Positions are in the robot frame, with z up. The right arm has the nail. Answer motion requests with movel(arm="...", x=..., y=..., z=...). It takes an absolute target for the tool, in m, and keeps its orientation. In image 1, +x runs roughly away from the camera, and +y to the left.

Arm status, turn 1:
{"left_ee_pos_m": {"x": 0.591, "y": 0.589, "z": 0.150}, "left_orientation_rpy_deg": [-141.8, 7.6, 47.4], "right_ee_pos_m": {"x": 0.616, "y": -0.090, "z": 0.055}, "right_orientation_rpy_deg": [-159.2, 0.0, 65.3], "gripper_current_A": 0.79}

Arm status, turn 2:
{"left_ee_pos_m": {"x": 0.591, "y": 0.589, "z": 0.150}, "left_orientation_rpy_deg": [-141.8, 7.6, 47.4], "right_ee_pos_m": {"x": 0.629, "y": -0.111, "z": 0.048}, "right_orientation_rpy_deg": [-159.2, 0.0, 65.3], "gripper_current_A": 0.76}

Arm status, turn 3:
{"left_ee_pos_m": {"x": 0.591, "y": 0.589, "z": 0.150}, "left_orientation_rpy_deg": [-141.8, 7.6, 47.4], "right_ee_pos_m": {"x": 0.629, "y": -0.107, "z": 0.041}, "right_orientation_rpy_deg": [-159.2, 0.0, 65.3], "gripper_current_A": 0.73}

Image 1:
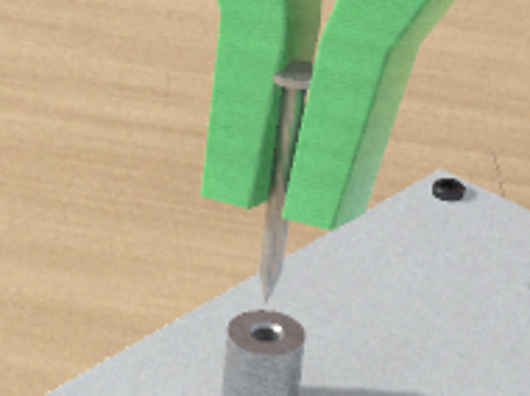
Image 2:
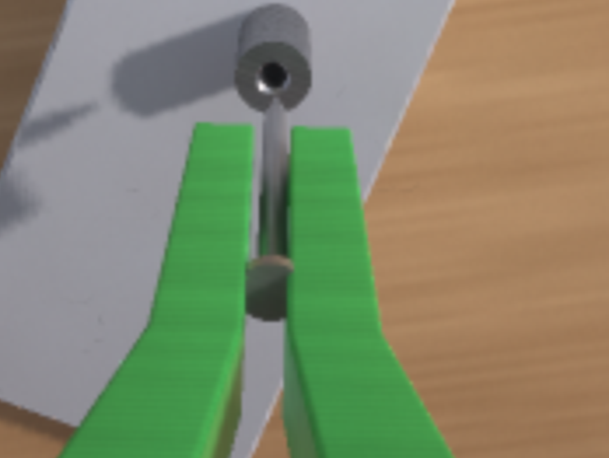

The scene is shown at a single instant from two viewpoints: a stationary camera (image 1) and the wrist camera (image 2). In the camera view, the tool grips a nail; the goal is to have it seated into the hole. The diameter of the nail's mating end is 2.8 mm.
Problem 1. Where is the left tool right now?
{"x": 0.591, "y": 0.589, "z": 0.150}
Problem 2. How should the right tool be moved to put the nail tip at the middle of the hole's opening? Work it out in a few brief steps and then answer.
Now at {"x": 0.629, "y": -0.107, "z": 0.041}
Move by {"x": 0.000, "y": 0.000, "z": -0.004}
x: 0.629 + 0.000 = 0.629
y: -0.107 + 0.000 = -0.107
z: 0.041 - 0.004 = 0.037
Final answer: movel(arm="right", x=0.629, y=-0.107, z=0.037)
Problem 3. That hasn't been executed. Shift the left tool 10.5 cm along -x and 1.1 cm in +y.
movel(arm="left", x=0.486, y=0.600, z=0.150)
